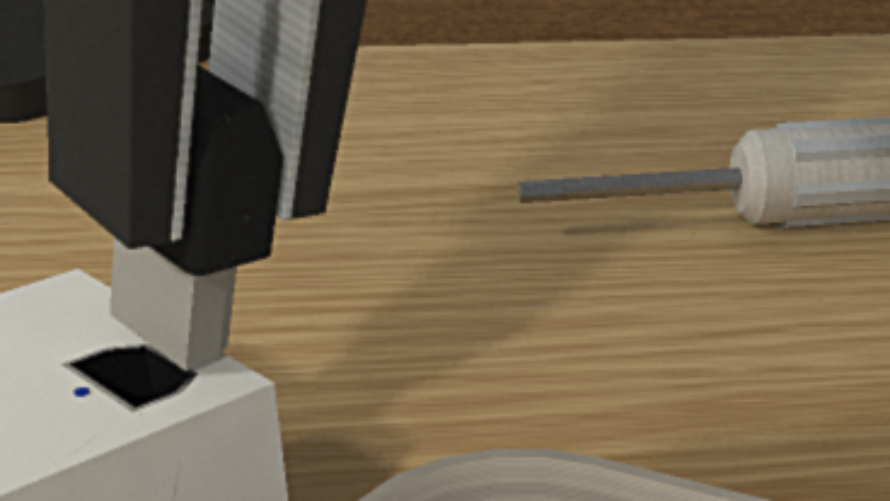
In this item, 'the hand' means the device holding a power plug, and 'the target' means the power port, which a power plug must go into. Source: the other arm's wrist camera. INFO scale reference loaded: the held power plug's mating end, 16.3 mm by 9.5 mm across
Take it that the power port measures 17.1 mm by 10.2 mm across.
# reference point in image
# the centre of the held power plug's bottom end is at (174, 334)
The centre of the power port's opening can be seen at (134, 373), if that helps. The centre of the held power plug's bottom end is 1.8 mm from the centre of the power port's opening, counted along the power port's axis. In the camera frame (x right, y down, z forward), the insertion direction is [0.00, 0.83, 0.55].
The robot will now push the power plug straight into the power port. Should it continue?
No. Swing the power plug's tail end 12° to the left and 6° further from the camera, pivoting on its lower end. Twist it 6° clockwise, as seen from its tail end. Shift the power plug 6.1 mm to the left and 6.3 mm nearer to the camera. Then push it straight in.
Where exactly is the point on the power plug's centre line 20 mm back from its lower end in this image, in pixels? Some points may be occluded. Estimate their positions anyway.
(186, 204)
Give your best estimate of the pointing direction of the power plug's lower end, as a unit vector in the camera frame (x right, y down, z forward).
[-0.23, 0.79, 0.57]
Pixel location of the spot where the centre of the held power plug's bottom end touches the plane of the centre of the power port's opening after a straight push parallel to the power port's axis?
(176, 346)
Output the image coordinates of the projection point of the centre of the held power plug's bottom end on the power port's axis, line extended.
(132, 361)
